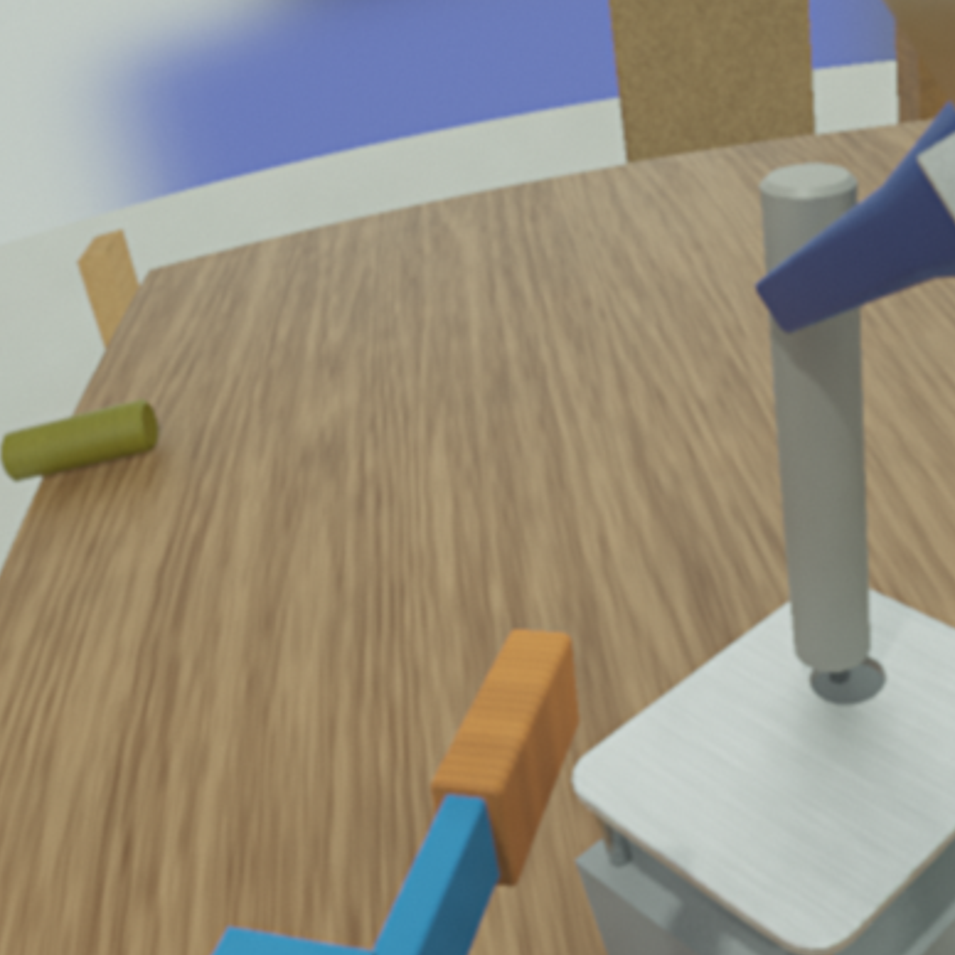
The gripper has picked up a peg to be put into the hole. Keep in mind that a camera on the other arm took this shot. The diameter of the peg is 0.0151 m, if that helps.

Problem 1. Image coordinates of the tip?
(832, 651)
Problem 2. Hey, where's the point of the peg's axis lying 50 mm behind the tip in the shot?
(820, 424)
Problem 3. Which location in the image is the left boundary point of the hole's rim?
(809, 681)
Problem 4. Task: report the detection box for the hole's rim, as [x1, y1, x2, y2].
[809, 652, 886, 705]
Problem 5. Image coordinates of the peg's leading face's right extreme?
(865, 649)
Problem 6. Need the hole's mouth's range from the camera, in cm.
23.7 cm
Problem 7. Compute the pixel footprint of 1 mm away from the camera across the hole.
3.4
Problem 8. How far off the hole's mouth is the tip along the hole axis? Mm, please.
6.1 mm
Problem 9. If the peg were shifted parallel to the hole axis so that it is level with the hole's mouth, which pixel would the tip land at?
(834, 674)
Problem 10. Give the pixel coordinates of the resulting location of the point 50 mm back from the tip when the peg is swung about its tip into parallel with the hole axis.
(815, 428)
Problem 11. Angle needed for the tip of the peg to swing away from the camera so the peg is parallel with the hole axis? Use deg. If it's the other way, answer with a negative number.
1.4
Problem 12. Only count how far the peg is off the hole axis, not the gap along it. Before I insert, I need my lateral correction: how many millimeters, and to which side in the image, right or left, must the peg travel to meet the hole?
2.6 mm, right
